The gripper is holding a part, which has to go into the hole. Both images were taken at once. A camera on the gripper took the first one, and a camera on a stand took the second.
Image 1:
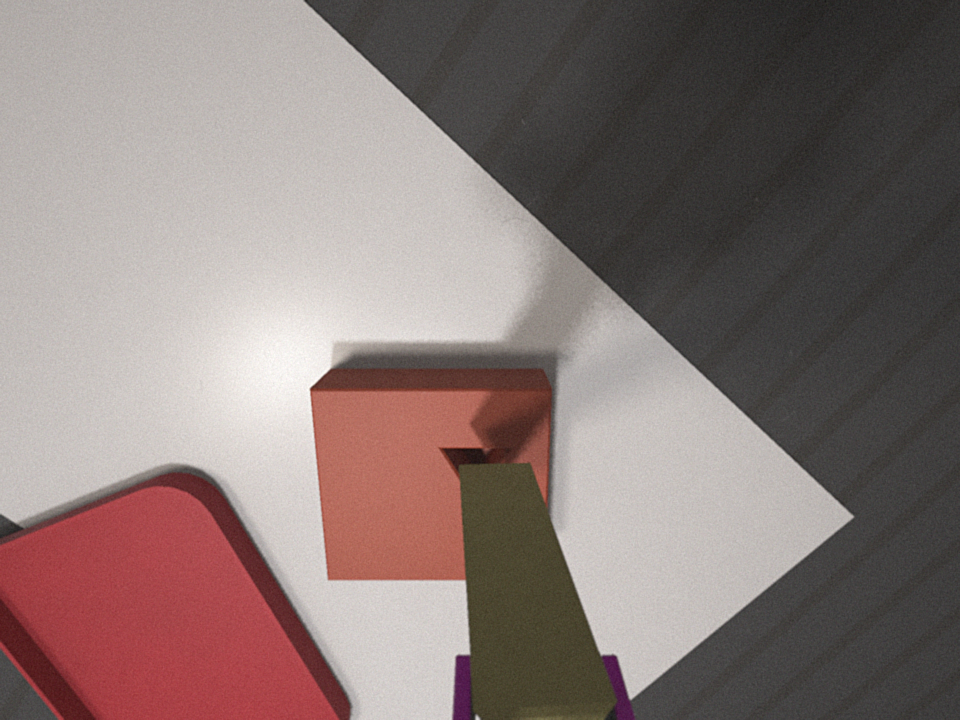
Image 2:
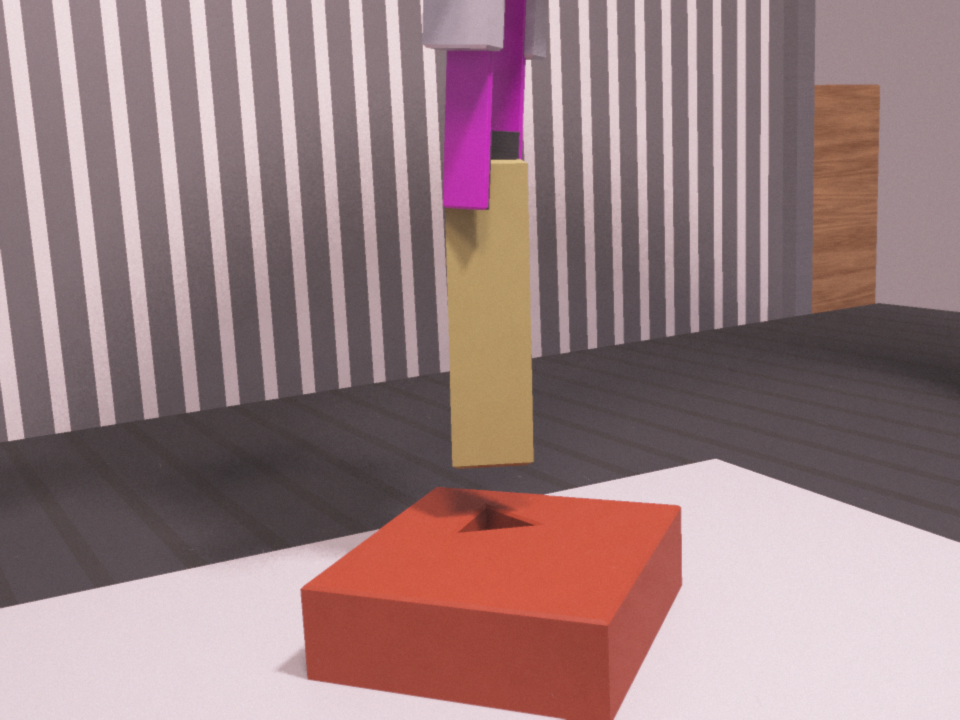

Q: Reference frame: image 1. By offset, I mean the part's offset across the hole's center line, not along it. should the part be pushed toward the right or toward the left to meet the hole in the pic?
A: toward the left
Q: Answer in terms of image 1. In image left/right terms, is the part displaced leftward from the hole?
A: No
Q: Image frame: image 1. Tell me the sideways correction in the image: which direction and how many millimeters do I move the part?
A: Left, 7.3 mm
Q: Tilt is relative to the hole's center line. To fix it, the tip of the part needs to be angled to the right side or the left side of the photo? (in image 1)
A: It needs to be angled to the right side.
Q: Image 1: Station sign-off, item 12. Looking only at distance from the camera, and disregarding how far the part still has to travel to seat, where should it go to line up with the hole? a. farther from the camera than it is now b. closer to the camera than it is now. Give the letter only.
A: a
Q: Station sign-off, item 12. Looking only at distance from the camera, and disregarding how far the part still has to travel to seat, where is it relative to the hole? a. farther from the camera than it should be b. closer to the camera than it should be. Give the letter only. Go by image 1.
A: b
